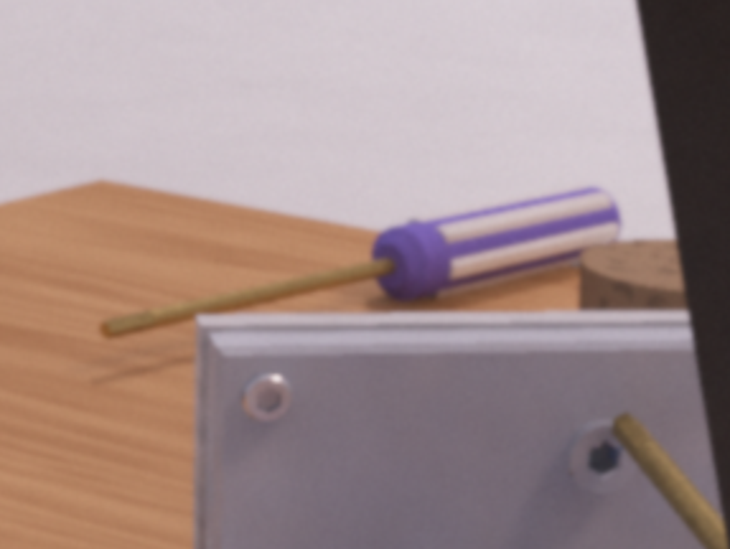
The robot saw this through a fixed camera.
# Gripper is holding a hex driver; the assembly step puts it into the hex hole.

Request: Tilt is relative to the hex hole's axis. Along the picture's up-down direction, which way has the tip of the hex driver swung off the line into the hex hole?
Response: Upward
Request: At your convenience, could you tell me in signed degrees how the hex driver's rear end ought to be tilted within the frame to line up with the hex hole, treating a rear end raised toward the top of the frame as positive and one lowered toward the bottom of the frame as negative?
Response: +2°
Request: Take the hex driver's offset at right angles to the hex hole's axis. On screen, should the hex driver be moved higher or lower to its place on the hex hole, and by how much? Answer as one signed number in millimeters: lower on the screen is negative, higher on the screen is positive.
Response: -4 mm
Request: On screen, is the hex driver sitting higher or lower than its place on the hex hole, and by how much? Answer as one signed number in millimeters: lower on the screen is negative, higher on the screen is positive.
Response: +4 mm
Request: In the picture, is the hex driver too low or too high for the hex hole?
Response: It's too high in the picture.
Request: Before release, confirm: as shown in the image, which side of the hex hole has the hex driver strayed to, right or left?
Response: Right
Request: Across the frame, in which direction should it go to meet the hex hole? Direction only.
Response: left
